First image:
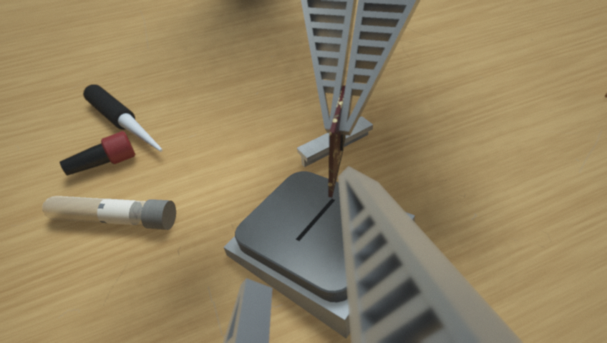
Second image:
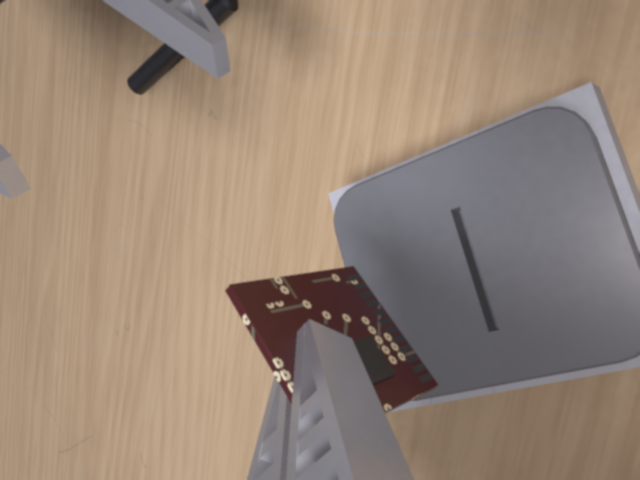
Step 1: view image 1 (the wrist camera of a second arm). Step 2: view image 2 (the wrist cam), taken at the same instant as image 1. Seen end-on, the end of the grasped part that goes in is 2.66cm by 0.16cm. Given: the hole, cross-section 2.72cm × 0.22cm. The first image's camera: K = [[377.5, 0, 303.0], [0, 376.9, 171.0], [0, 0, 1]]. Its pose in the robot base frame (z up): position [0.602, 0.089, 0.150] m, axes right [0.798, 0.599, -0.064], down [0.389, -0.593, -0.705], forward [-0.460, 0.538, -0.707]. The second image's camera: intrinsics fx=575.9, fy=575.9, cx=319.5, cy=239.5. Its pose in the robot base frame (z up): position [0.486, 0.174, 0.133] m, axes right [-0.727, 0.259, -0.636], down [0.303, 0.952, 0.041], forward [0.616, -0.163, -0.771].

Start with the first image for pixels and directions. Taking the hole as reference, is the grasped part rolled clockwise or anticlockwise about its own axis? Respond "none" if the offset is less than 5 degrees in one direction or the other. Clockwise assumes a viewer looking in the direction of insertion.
anticlockwise
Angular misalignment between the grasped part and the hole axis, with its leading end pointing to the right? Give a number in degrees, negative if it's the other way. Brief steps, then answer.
Leading end at (336, 172)
30 mm back along its center line: (338, 109)
If it were straight, that would be at (325, 105)
The difference has a component of 11.7 px to the right
At about 3.0 px/mm, that's 11.7 / 3.0 = 3.9 mm
Its tail end leans asin(3.9 / 30) = 7° that way, so its leading end points to the left
Final answer: -7
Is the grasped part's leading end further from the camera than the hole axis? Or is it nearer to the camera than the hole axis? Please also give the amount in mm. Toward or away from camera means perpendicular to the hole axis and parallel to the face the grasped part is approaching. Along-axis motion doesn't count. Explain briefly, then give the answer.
The first image: leading end at (336, 172), hole at (316, 218)
The second image: leading end at (392, 324), hole at (474, 268)
Let g be the gap along the axis, d the offset away from the first image's camera, and s the offset to the right in the first image
s ≈ 11.8 mm
In the first image it looks 15.8 mm out along the axis: 0.68 g + 0.73 d - 0.04 s = 15.8
In the second image it looks 15.8 mm out along the axis: 0.29 g - 0.75 d + 0.6 s = 15.8
Solving: g = 25.7 mm, d = -1.7 mm
Final answer: 1.7 mm nearer
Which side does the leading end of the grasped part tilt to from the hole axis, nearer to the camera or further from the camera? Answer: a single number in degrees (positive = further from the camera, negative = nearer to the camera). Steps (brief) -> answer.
Leading end at (336, 172)
30 mm back along its center line: (338, 109)
If it were straight, that would be at (325, 105)
The difference has a component of 5.1 px nearer to the camera
At about 1.55 px/mm, that's 5.1 / 1.55 = 3.3 mm
Its tail end leans asin(3.3 / 30) = 6° that way, so its leading end points further from the camera
Final answer: 6
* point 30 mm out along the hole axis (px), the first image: (304, 166)
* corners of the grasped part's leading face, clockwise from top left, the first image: (339, 149), (343, 149), (332, 198), (328, 197)
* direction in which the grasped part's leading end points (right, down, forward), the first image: [0.04, 0.70, 0.72]
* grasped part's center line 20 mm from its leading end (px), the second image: (319, 346)
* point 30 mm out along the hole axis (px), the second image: (420, 275)
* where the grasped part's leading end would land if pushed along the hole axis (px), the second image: (441, 310)
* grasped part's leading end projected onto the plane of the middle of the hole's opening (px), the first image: (343, 216)
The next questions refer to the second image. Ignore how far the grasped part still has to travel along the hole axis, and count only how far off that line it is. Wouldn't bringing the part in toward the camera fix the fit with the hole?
Yes
